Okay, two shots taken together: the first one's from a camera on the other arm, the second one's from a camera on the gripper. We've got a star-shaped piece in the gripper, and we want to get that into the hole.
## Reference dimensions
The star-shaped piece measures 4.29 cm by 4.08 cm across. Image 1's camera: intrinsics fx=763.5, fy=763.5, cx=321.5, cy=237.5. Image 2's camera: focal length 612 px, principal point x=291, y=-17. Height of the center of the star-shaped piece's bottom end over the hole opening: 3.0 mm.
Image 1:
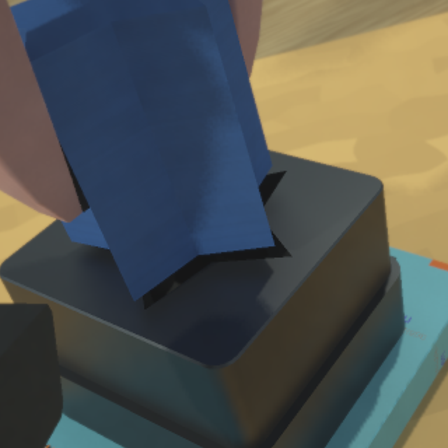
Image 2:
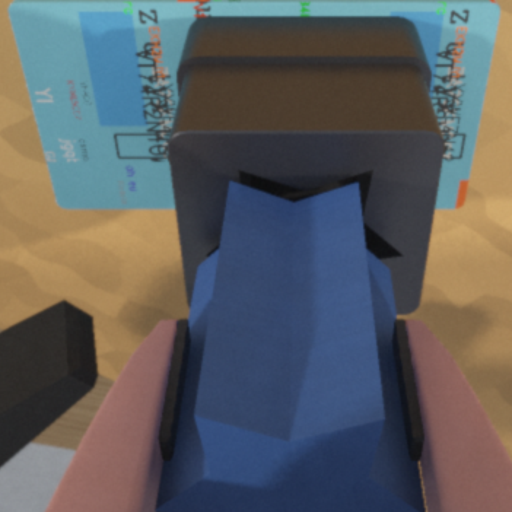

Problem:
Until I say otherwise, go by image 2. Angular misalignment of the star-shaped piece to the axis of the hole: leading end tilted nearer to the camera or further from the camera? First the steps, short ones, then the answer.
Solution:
If it were straight, the star-shaped piece would be seen about 51° from end-on
It's seen about 48° from end-on
Its back end leans 51 - 48 = 3° nearer to the camera, so its leading end points further from the camera
Final answer: Further
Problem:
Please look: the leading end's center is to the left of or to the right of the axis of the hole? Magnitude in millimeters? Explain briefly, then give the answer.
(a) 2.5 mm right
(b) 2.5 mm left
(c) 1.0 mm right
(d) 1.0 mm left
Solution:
Leading end at x=293, y=245, hole at x=304, y=233
Gap along the axis ≈ 3.0 mm
Pushed straight in, it lands at x=293, y=234
Its miss has a component of 11.2 px to the left
Scale that way ≈ 4.48 px/mm
Offset = 11.2 / 4.48 = 2.5 mm
Final answer: b
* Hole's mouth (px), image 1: x=193, y=224
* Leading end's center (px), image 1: x=182, y=220
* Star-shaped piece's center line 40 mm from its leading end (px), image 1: x=110, y=29
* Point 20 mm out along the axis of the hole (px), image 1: x=168, y=140
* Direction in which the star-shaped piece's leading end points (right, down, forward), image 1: [0.18, 0.76, 0.62]
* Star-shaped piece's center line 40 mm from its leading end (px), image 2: x=290, y=449
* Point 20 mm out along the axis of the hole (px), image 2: x=306, y=319
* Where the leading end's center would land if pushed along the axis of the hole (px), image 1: x=186, y=231
